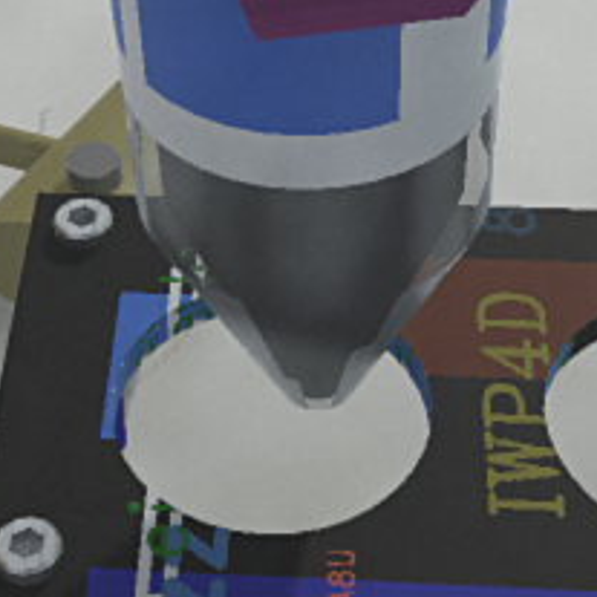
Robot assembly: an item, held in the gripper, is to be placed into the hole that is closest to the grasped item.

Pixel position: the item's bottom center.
(317, 378)

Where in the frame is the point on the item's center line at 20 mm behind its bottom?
(313, 223)

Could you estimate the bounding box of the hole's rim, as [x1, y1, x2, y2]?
[111, 284, 431, 533]

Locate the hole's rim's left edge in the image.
(111, 396)

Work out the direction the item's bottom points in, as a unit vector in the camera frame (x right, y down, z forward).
[0.07, 0.71, 0.70]

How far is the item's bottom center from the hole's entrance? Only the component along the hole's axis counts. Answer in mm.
3 mm

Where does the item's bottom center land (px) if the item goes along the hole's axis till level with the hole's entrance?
(316, 399)

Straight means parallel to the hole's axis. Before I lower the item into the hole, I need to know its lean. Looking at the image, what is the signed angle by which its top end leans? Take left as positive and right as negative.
2°
